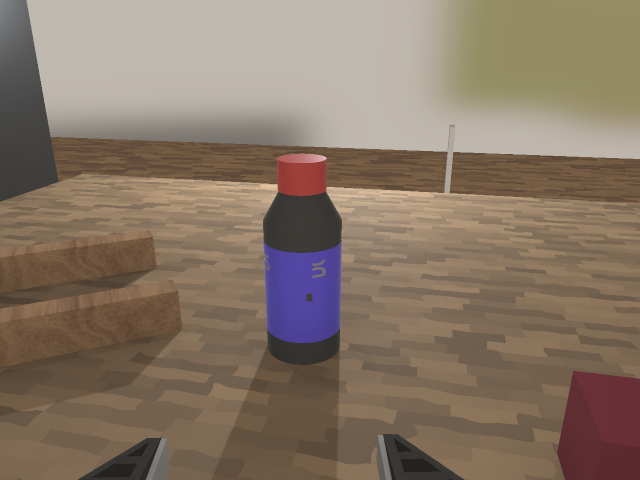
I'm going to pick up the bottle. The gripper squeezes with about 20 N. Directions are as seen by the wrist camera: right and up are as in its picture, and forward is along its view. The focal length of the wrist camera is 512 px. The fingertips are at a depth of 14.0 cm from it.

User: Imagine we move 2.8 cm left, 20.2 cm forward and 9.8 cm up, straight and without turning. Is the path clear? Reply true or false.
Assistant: false

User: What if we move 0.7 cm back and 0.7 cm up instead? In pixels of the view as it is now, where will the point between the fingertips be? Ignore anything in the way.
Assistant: (270, 434)

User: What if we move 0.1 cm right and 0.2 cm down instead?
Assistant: (275, 456)

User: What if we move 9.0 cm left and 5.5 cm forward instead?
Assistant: (51, 390)

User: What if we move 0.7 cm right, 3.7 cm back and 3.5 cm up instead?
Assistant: (289, 350)
